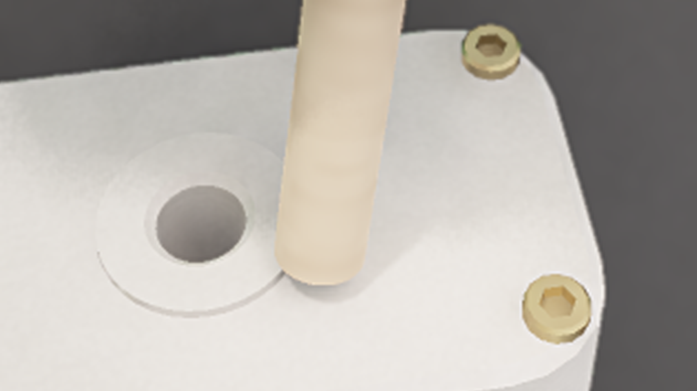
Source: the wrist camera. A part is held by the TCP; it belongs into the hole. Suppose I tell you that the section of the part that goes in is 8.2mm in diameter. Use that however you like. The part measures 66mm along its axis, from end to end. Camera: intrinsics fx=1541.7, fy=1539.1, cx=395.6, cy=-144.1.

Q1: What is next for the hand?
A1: Tilt the part's back end 10 degrees left and 13 degrees to the near side, pivoting on its tip. Shift the part 10.3 mm left and 6.6 mm to the far side. Then slide it straight in.
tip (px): (319, 255)
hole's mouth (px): (200, 217)
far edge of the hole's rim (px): (196, 180)
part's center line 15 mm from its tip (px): (337, 123)
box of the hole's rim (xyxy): [154, 179, 245, 257]
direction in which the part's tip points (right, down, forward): [-0.13, 0.87, 0.47]
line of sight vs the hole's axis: 34 degrees
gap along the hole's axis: 1.2 mm
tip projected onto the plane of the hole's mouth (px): (319, 263)
